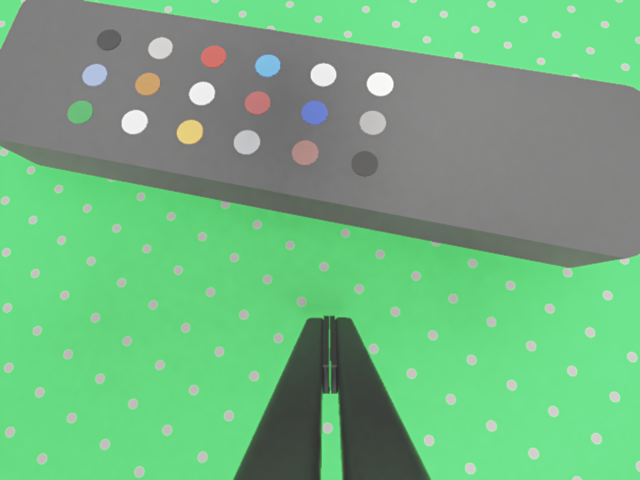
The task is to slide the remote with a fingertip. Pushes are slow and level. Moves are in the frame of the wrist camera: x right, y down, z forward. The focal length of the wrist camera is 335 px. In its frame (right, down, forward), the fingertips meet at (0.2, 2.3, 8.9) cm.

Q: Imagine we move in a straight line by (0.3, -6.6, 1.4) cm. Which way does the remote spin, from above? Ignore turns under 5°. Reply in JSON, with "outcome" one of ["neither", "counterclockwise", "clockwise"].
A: {"outcome": "counterclockwise"}

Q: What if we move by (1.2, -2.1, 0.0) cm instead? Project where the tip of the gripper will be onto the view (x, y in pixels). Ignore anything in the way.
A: (375, 248)
